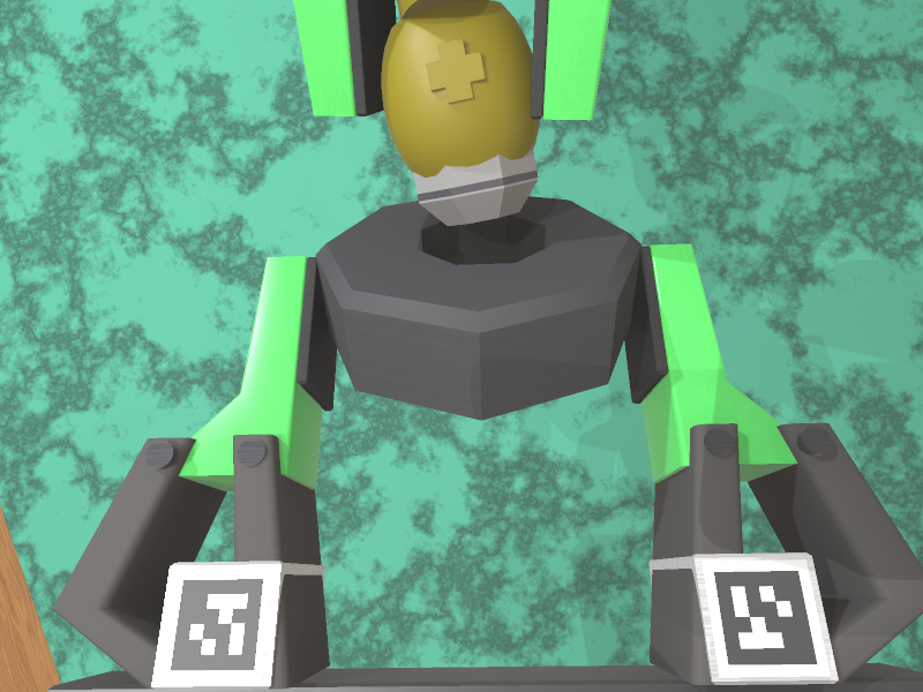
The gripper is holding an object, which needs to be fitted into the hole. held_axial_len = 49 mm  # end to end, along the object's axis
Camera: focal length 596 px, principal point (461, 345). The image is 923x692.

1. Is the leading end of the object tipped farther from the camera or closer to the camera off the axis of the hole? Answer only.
closer
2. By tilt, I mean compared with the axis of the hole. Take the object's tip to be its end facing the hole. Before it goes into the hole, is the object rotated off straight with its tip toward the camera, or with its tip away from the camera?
It's rotated with its tip toward the camera.
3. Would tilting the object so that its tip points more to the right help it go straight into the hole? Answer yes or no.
no
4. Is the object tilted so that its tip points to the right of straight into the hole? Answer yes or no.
yes
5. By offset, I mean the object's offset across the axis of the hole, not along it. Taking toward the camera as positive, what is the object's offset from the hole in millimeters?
-3.8 mm
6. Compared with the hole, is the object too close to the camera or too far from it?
Too far
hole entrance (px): (483, 237)
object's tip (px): (483, 218)
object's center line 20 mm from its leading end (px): (462, 106)
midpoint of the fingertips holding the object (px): (458, 111)
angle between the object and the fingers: 15°
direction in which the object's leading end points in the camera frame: [0.19, 0.94, 0.27]
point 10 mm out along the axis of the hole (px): (482, 183)
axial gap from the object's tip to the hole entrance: 2.3 mm
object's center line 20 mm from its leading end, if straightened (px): (480, 105)
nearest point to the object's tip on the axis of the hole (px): (483, 225)
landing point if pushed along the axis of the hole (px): (483, 229)
